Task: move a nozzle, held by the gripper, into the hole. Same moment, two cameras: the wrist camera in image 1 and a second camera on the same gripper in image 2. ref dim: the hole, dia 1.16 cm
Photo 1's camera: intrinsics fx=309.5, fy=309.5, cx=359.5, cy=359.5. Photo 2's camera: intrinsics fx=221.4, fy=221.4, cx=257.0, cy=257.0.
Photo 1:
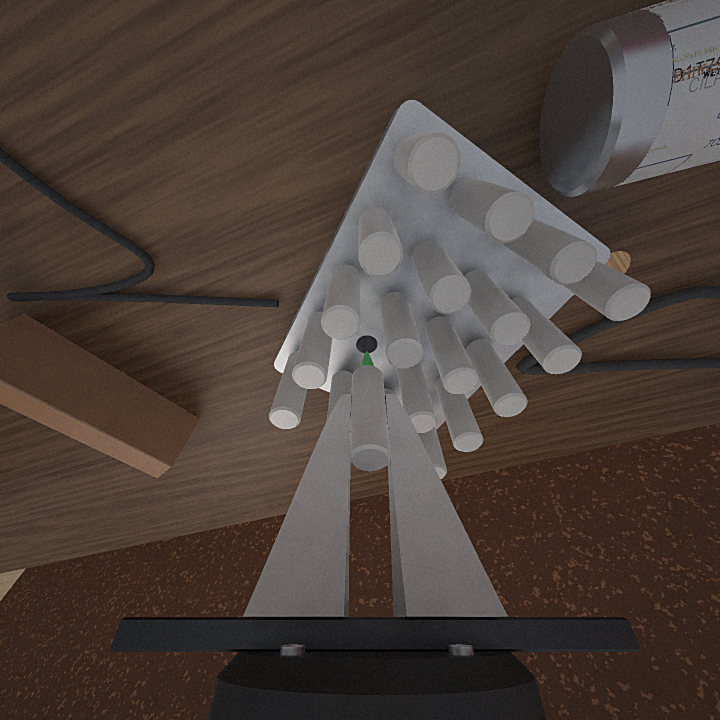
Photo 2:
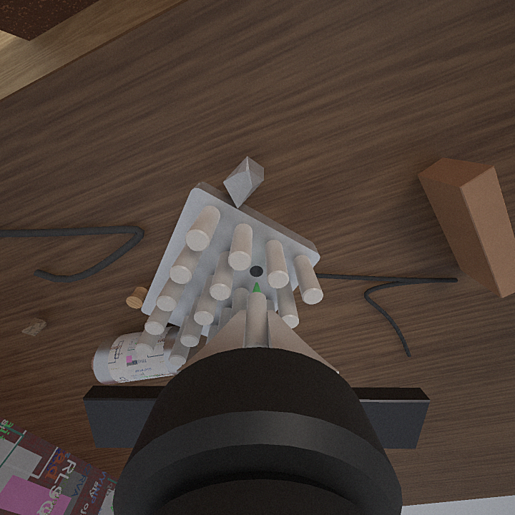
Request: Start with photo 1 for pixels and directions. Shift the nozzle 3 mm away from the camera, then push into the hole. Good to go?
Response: Yes. It's already straight, so go ahead.
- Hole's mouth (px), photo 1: [366, 344]
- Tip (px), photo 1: [366, 352]
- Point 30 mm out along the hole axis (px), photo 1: [368, 379]
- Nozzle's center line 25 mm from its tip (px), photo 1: [367, 385]
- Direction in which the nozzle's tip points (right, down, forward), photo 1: [0.00, -0.58, 0.82]
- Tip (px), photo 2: [256, 282]
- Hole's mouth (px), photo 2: [256, 271]
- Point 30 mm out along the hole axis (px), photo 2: [256, 294]
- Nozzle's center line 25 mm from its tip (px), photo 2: [256, 304]
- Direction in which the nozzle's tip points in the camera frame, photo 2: [0.00, -0.51, 0.86]
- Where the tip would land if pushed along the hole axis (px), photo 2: [256, 274]
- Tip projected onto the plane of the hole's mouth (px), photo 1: [366, 340]
